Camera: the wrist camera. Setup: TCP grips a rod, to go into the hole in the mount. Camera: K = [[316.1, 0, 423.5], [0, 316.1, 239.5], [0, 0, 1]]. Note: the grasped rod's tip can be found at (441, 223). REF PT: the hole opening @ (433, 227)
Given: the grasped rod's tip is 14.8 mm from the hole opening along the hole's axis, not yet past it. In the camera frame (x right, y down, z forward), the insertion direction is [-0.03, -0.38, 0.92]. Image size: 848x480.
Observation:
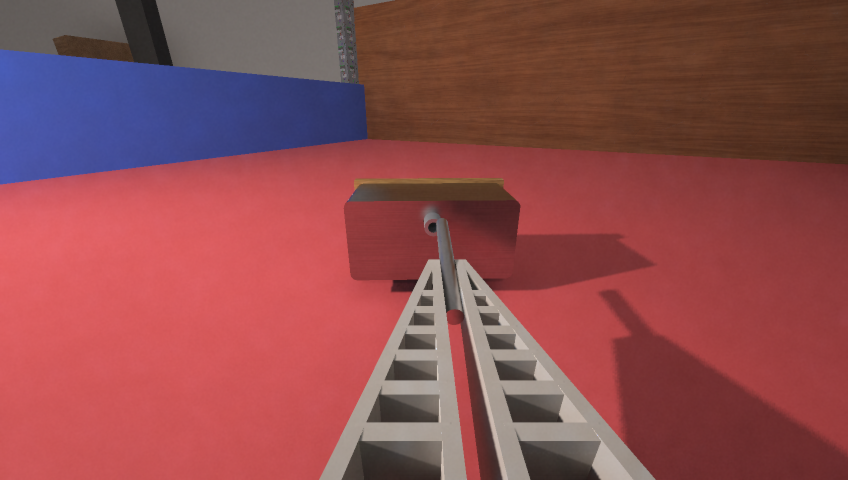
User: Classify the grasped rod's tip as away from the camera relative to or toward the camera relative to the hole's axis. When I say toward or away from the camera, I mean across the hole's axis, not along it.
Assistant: toward

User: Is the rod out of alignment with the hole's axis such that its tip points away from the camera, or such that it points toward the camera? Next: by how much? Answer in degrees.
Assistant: toward, 3°

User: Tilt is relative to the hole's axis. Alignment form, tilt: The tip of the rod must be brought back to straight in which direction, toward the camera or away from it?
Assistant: The tip must be brought back 3° away from the camera.

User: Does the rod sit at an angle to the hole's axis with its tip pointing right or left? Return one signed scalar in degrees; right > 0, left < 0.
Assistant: 2

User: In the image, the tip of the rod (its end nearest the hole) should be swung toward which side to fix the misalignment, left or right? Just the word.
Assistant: left

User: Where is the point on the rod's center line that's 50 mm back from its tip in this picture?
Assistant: (451, 297)

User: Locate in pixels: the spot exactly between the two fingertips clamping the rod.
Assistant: (446, 266)

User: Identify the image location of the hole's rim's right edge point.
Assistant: (438, 226)

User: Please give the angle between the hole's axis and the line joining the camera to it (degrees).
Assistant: 21°

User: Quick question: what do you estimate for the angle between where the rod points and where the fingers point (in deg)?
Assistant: 0°

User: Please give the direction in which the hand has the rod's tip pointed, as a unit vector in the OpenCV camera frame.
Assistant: [0.00, -0.43, 0.90]

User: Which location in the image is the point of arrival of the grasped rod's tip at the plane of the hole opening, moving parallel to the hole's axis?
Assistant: (439, 212)

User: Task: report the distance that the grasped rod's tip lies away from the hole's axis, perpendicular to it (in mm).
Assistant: 7.7 mm
